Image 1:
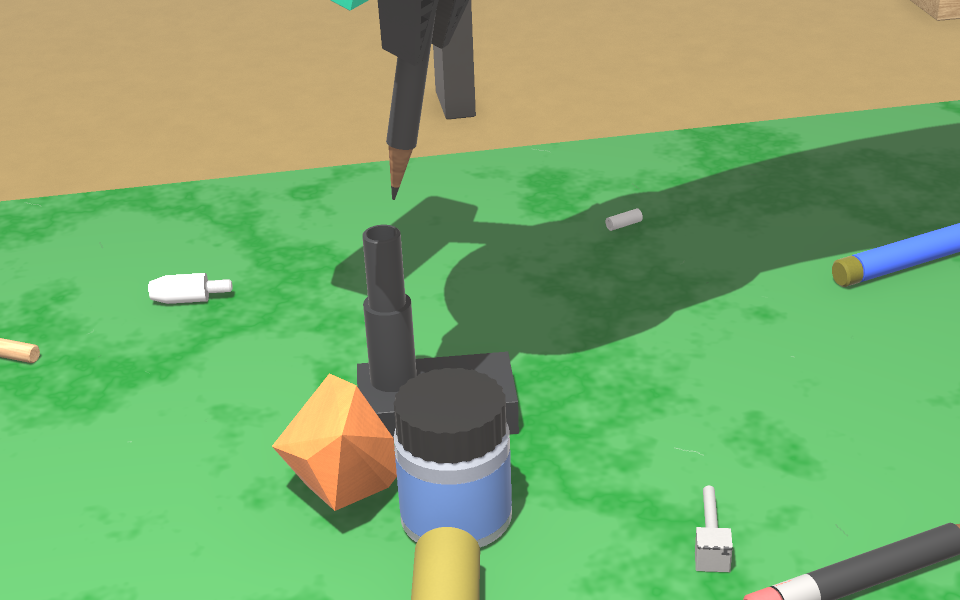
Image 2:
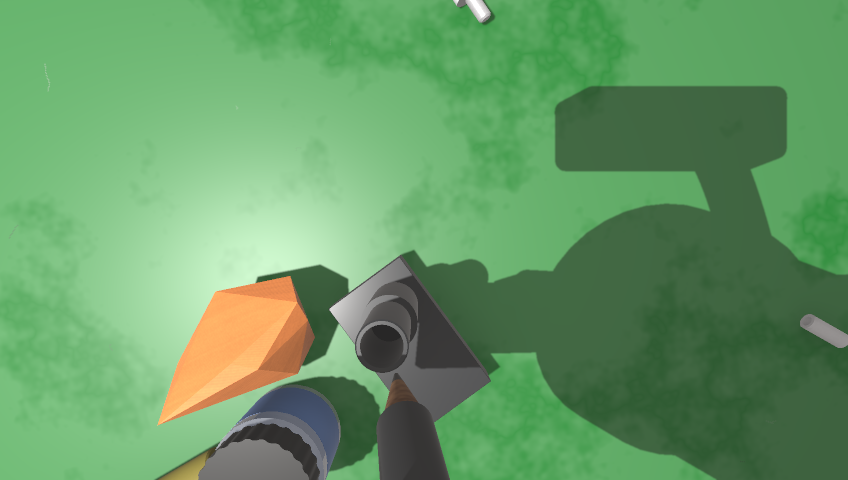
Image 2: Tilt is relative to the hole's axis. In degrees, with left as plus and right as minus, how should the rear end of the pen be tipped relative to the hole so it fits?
+9°
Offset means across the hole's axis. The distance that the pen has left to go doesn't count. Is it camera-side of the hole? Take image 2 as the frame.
No.
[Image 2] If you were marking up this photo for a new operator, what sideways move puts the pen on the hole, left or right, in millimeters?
Left, 4.9 mm
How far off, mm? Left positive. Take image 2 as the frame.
-4.9 mm
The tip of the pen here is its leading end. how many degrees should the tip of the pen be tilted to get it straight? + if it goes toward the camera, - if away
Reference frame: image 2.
-7°
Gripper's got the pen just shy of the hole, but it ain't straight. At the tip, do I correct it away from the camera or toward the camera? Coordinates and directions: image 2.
Away
